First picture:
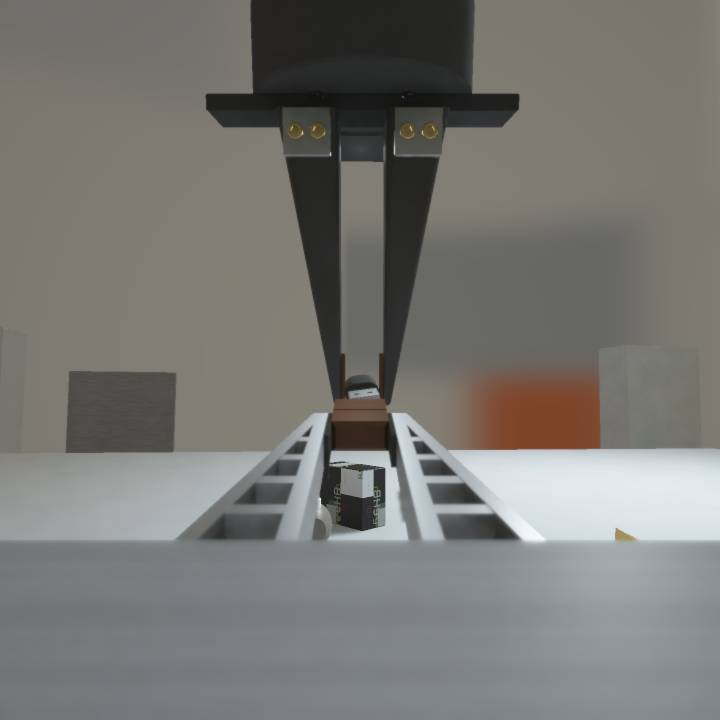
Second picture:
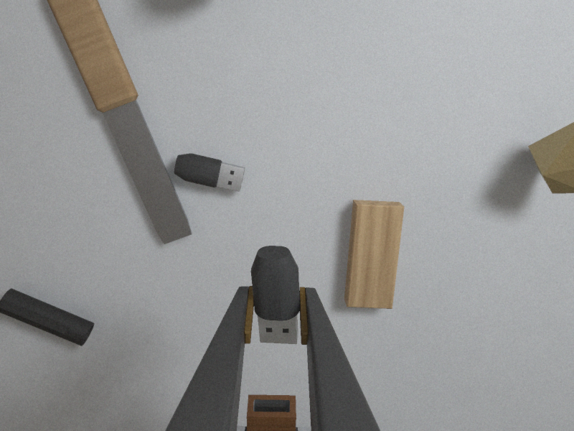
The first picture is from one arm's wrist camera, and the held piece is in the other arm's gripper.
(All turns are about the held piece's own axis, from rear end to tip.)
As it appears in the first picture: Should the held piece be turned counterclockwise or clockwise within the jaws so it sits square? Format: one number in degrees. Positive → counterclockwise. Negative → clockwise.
-6.6
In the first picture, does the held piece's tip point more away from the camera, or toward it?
Toward
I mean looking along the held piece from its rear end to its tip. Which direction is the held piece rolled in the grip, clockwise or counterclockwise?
Clockwise
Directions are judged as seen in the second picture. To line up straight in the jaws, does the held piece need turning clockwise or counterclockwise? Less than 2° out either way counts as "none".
Counterclockwise
